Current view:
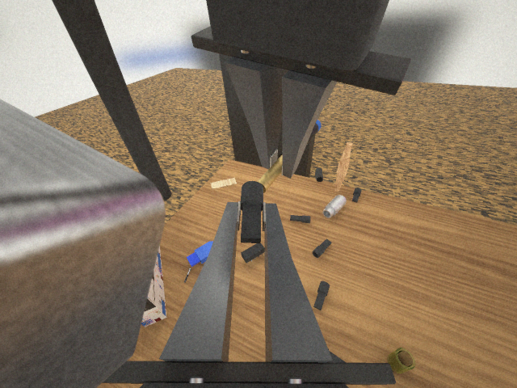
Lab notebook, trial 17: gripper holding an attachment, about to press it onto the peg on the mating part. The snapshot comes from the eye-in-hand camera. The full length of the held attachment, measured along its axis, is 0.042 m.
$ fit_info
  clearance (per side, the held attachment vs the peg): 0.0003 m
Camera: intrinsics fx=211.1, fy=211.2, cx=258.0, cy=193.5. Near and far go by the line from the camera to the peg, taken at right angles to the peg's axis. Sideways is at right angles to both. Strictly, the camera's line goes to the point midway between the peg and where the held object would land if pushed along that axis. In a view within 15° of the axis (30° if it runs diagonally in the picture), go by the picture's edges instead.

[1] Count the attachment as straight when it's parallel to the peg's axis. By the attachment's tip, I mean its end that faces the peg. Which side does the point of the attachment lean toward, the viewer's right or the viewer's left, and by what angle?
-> The viewer's left, 28°
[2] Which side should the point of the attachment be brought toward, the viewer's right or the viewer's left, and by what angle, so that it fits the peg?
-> The viewer's right, 28°
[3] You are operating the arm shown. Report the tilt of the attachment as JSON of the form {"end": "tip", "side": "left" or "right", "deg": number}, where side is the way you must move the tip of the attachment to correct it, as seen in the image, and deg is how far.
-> {"end": "tip", "side": "right", "deg": 28}
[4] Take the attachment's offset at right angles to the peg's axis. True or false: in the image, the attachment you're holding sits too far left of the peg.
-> True
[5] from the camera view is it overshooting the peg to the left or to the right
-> to the left
